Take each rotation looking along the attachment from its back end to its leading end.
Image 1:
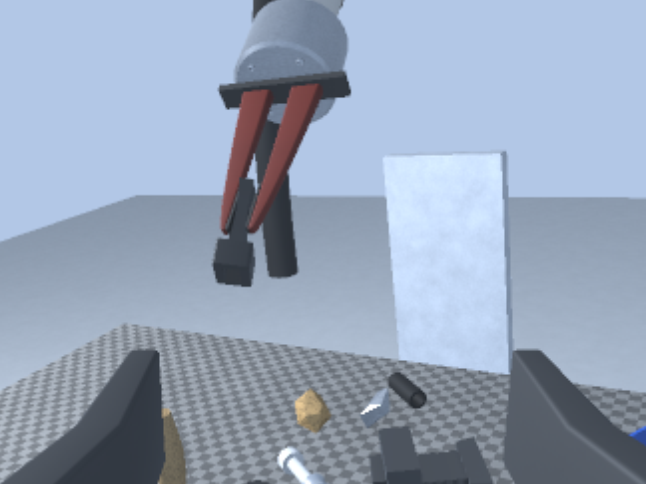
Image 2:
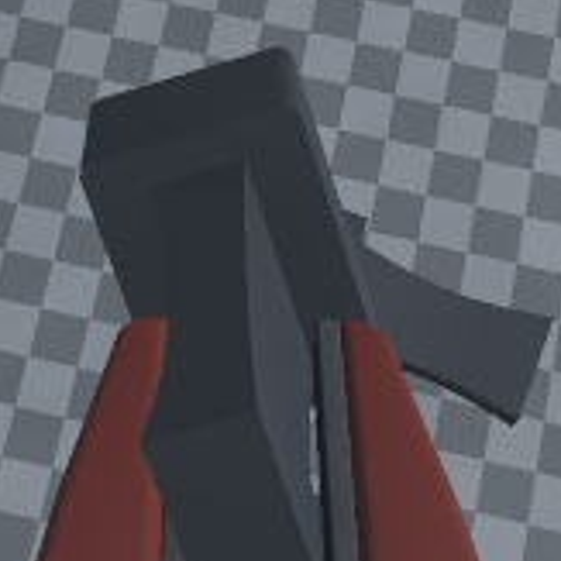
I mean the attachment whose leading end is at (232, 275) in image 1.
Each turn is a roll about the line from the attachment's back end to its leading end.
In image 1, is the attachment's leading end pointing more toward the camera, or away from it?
toward

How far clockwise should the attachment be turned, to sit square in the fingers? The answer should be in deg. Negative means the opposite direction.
19
